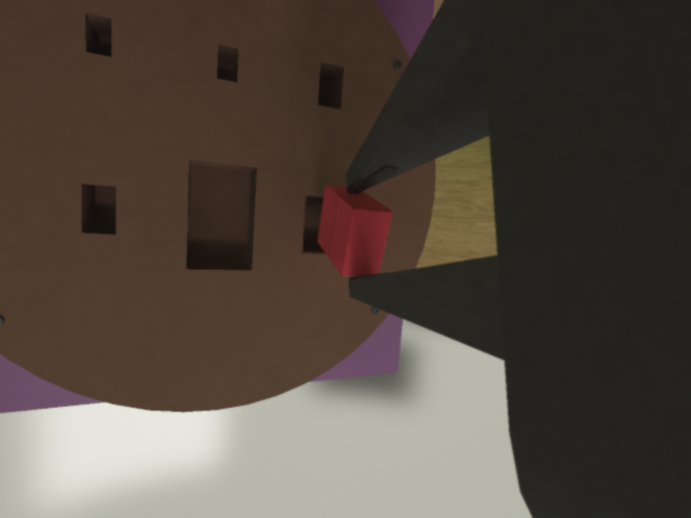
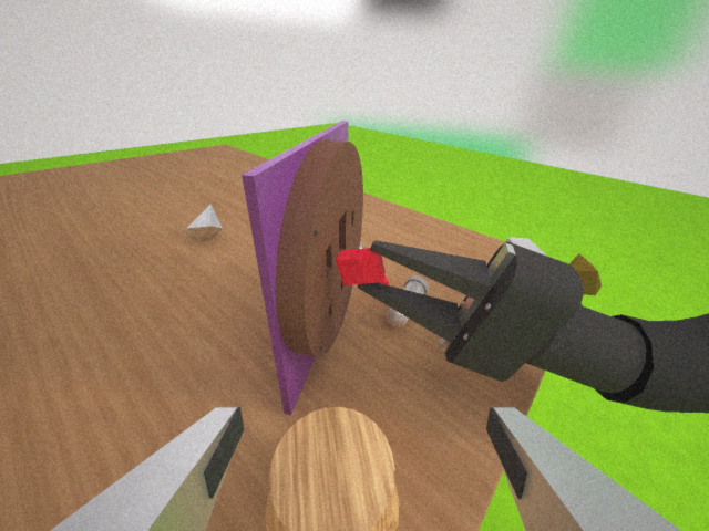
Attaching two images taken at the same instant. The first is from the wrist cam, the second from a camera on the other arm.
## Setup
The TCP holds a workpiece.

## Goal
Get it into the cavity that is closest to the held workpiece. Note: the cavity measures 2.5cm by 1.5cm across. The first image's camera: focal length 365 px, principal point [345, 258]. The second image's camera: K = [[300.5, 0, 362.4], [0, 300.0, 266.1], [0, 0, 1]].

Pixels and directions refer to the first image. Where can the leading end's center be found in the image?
[337, 214]
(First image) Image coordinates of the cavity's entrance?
[321, 224]
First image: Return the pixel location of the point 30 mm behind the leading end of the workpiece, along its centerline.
[363, 240]
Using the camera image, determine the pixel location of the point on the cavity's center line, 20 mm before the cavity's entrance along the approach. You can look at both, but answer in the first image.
[336, 227]
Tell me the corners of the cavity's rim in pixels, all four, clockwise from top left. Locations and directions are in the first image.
[306, 194], [339, 197], [334, 252], [303, 251]
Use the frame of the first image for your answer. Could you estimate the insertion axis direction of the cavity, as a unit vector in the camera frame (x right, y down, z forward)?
[-0.37, -0.14, 0.92]
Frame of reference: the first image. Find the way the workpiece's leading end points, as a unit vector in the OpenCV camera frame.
[-0.32, -0.40, 0.86]
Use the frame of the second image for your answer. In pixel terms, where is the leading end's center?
[341, 268]
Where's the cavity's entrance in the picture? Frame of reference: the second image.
[329, 259]
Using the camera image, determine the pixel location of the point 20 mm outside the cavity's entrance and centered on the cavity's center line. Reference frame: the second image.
[352, 263]
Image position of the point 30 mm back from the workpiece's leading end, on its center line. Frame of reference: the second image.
[377, 264]
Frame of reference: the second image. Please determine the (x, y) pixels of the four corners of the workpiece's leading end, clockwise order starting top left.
[339, 251], [347, 275], [343, 285], [335, 260]
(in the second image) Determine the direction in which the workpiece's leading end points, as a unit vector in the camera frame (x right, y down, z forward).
[-0.96, 0.09, 0.27]
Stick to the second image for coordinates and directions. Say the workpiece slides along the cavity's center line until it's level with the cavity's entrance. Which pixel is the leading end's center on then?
[328, 266]
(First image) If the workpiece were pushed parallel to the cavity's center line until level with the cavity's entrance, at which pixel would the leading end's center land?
[328, 214]
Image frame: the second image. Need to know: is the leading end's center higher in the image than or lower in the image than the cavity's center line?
Lower
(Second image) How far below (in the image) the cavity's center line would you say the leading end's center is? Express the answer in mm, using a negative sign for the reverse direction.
5.7
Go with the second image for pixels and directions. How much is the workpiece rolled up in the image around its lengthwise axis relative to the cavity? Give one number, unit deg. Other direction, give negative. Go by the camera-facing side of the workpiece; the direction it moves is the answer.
-1
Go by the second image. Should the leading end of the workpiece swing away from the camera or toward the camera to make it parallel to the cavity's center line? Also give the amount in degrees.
Toward, 8 degrees
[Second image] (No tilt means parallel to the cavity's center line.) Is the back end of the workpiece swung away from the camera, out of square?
No
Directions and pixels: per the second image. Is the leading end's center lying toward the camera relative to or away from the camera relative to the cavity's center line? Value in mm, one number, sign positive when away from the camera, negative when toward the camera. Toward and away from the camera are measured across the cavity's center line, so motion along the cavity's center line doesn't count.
0.2
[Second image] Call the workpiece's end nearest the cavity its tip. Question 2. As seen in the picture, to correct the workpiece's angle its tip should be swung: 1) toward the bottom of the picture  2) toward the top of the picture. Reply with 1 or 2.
2
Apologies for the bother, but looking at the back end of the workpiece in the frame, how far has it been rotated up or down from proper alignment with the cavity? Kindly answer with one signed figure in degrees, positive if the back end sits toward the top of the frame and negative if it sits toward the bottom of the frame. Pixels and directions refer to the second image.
+14°
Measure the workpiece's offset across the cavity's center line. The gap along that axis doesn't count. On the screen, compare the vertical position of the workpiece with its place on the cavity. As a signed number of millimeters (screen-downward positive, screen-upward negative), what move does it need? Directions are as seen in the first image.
+4.9 mm
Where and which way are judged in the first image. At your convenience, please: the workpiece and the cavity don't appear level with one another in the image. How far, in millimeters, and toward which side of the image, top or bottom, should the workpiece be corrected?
Toward the bottom, 4.9 mm
